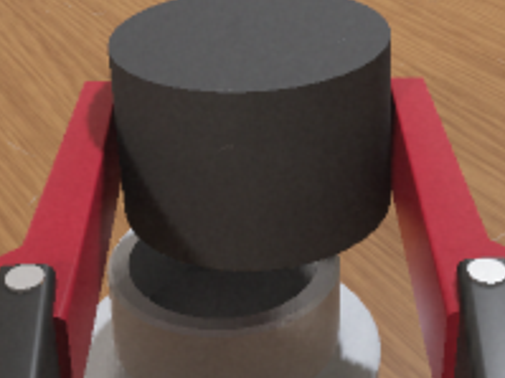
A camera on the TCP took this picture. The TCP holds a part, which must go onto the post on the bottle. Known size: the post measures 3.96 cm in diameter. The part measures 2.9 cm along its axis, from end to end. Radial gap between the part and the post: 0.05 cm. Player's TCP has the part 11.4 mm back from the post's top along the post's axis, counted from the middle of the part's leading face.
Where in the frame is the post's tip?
(223, 257)
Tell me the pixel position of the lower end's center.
(257, 196)
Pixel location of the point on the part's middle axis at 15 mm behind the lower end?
(253, 115)
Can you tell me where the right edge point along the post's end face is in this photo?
(334, 252)
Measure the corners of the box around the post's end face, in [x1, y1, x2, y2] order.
[112, 196, 335, 330]
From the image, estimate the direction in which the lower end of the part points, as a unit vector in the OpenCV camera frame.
[0.04, 0.93, 0.37]
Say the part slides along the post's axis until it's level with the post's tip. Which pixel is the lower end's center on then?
(259, 253)
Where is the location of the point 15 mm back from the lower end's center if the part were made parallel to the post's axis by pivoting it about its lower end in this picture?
(255, 117)
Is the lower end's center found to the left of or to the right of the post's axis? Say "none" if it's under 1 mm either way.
right
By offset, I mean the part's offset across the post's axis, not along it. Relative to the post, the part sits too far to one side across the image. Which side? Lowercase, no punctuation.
right
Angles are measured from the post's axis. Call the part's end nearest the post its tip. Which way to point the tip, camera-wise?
Away from the camera.
